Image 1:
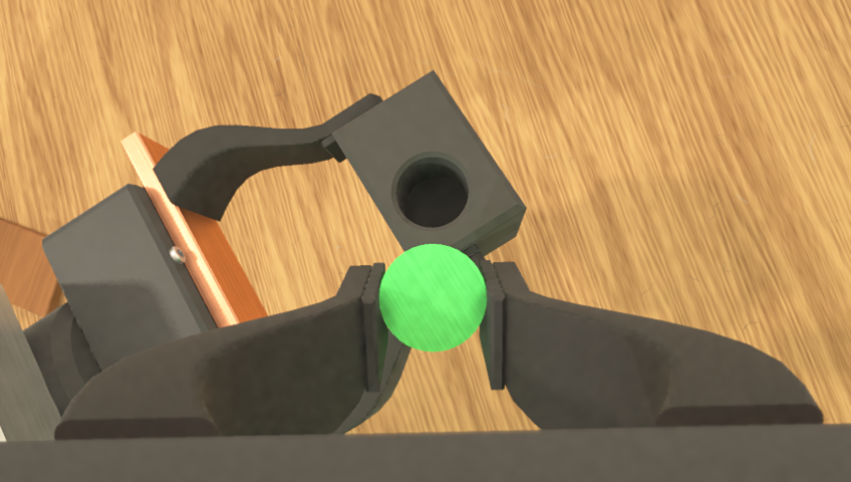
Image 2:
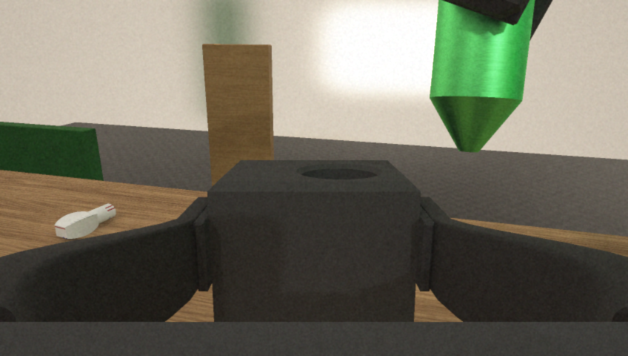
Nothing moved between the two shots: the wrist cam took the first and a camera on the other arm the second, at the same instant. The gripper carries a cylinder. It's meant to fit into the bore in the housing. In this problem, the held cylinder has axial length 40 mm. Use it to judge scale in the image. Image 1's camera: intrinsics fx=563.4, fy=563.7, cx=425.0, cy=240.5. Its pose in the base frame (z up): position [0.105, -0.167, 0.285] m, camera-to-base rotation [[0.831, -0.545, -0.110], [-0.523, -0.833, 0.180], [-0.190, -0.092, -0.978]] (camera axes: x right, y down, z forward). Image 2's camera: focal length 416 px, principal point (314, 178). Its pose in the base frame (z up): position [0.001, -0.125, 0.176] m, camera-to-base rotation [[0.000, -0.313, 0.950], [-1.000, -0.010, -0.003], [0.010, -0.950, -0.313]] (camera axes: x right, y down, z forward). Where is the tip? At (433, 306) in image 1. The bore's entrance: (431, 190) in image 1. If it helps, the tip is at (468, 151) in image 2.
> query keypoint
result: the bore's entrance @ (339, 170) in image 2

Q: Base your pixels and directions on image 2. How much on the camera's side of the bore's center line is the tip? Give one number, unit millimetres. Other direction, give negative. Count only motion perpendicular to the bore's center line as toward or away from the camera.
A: 9.2

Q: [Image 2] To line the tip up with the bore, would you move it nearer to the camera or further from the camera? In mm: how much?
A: 9.2 mm further

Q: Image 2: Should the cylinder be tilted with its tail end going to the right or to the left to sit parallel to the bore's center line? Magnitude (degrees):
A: 2° left

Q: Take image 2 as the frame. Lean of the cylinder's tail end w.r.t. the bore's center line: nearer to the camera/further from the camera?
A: Further

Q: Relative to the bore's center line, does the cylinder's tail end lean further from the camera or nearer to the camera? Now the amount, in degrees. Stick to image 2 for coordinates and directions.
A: 4° further
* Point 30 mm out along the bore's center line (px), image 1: (419, 153)
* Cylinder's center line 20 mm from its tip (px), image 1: (433, 302)
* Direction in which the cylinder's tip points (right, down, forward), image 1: [0.01, 0.15, 0.99]
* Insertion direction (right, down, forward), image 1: [0.09, 0.16, 0.98]
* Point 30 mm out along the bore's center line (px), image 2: (340, 40)
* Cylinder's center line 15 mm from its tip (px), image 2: (476, 76)
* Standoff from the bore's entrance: 6.7 mm
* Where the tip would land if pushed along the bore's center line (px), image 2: (466, 183)
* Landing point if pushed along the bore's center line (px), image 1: (435, 307)
